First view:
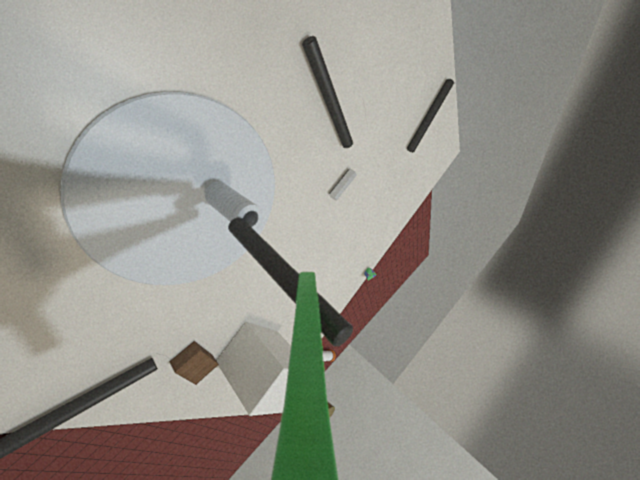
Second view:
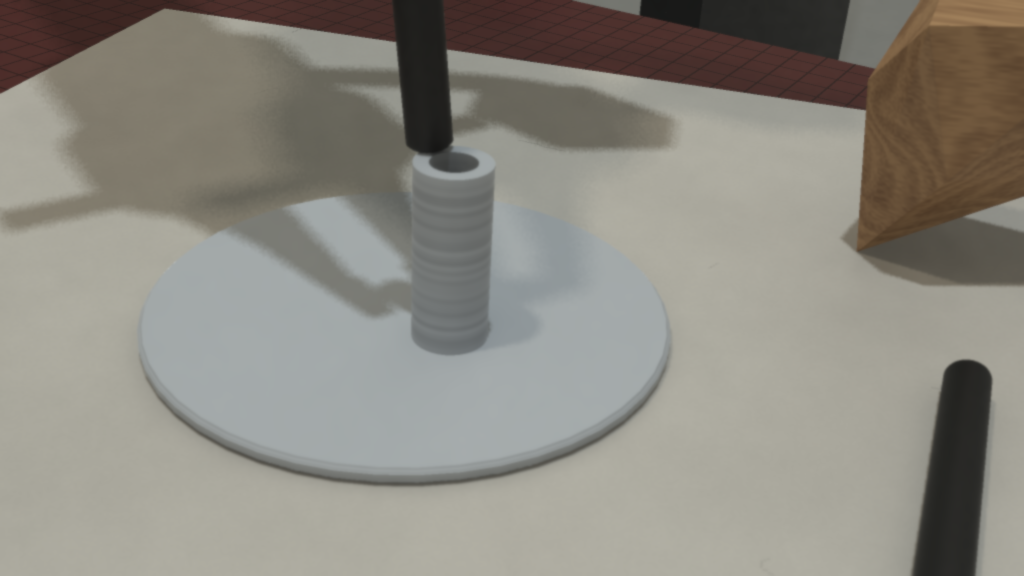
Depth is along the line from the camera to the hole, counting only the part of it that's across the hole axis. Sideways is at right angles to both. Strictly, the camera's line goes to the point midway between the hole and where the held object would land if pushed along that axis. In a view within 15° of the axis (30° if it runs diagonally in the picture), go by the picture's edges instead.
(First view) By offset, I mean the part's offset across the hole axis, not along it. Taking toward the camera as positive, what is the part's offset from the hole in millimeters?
5.1 mm
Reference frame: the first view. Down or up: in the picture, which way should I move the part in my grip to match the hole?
up
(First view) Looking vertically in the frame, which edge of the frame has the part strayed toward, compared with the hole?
The bottom edge
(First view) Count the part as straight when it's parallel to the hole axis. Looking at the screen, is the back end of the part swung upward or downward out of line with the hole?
downward
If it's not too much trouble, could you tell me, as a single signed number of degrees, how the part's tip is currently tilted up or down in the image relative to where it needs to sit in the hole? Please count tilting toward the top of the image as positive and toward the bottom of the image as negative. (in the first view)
+4°
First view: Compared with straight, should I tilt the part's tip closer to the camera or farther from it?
Farther from the camera.
